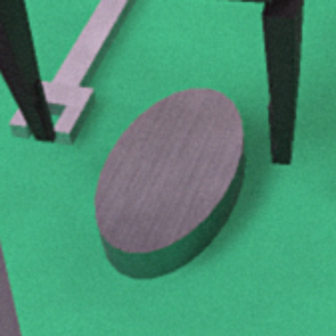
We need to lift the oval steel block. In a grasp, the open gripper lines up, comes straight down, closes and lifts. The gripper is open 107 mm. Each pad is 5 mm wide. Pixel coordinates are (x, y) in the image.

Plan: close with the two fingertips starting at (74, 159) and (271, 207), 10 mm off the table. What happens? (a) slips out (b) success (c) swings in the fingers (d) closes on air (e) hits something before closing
b
